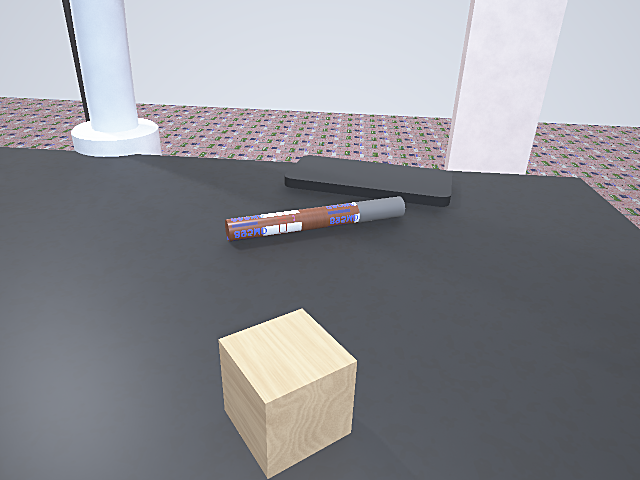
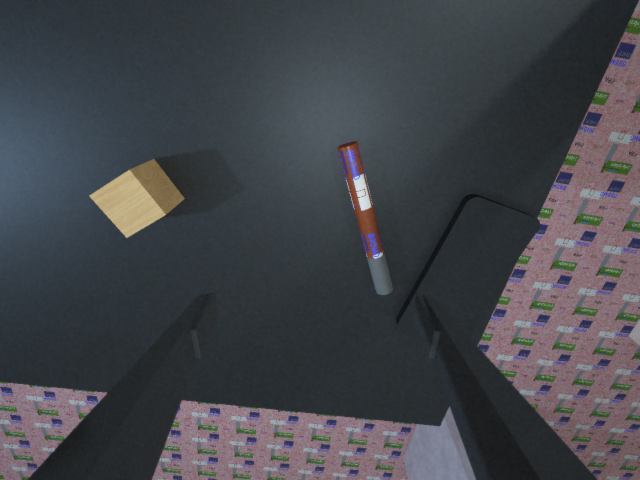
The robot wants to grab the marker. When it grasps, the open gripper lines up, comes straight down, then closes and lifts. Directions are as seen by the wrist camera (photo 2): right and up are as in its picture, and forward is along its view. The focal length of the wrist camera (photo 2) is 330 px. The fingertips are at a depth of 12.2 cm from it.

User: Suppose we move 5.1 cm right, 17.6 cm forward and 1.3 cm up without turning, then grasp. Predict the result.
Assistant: It's held firmly, and lifts cleanly.
